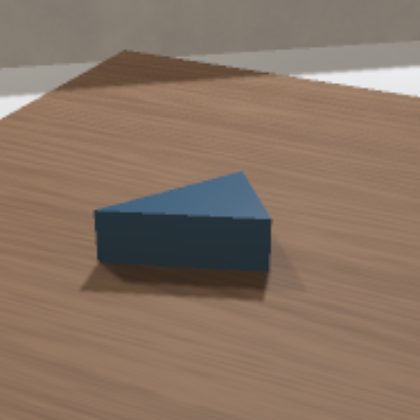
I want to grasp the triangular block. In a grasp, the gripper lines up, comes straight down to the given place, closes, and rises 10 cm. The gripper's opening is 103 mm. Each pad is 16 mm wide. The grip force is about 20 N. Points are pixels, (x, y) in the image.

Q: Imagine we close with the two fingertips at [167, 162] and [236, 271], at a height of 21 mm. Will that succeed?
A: Yes.
